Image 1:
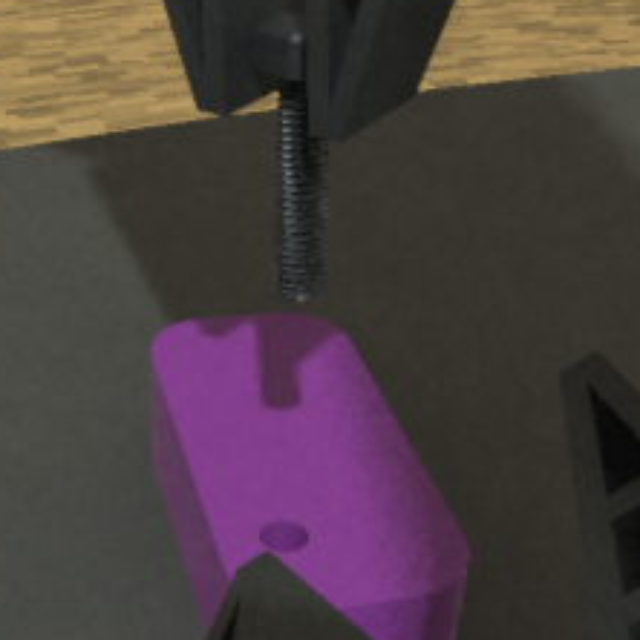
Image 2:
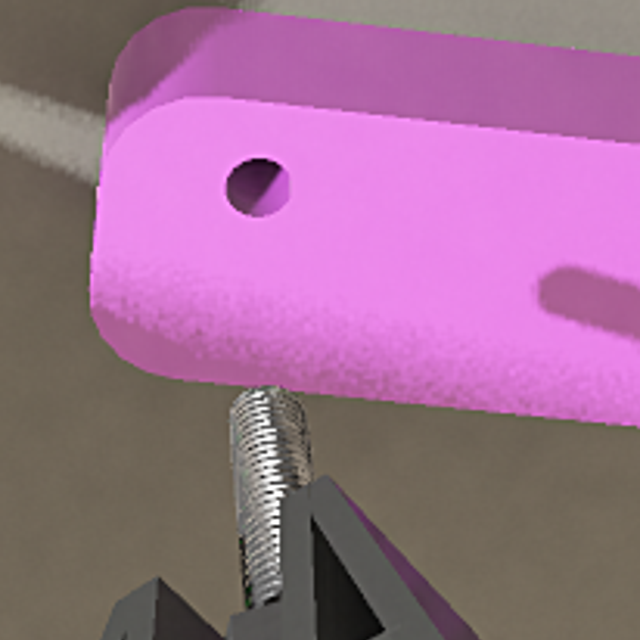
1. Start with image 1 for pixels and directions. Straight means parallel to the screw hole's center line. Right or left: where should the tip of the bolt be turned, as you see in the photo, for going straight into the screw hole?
left
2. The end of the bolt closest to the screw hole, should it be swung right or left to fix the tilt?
It should be swung left.
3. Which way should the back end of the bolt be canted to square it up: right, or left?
It should be canted right.
